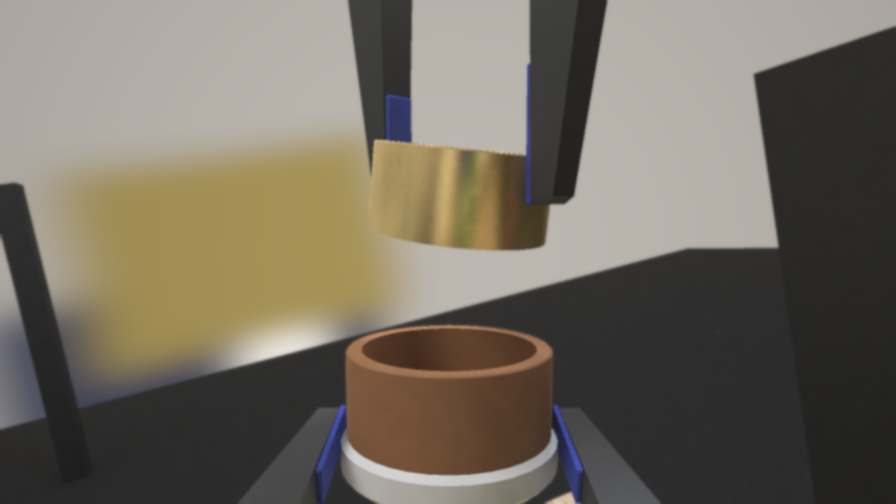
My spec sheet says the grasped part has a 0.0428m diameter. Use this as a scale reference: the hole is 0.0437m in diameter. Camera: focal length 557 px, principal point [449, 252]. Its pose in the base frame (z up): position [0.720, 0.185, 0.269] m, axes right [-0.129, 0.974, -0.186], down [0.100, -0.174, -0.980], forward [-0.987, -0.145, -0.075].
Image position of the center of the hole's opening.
[449, 346]
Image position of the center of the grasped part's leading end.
[456, 232]
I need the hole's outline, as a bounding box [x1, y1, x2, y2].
[361, 328, 537, 371]
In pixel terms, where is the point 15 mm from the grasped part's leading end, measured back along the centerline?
[463, 169]
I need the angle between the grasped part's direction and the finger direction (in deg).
9
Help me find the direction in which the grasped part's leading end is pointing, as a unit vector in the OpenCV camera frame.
[-0.10, 0.98, 0.19]
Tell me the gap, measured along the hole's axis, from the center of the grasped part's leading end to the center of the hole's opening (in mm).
28.8
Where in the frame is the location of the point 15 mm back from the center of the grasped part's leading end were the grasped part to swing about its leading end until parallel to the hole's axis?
[457, 169]
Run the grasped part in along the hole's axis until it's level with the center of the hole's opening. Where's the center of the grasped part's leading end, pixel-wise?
[456, 348]
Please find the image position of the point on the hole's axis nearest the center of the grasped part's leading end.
[449, 231]
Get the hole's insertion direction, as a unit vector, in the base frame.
[0.03, -0.18, -0.98]
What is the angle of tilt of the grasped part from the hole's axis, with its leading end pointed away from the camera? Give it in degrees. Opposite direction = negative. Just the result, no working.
7
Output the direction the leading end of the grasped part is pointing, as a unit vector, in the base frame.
[-0.08, -0.29, -0.95]
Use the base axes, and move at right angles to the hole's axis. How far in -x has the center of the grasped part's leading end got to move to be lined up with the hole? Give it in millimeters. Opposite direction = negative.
2.2
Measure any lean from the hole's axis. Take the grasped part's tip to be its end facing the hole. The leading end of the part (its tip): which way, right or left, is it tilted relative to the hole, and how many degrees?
Left, 6°
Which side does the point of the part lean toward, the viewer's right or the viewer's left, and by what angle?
The viewer's left, 6°
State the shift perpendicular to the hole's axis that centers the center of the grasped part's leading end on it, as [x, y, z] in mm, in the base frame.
[-2.2, -2.1, 0.3]
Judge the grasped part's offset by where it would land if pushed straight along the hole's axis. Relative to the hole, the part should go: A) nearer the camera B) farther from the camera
B
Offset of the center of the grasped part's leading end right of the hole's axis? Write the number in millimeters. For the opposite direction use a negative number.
1.9
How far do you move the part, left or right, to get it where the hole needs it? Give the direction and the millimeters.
1.9 mm left
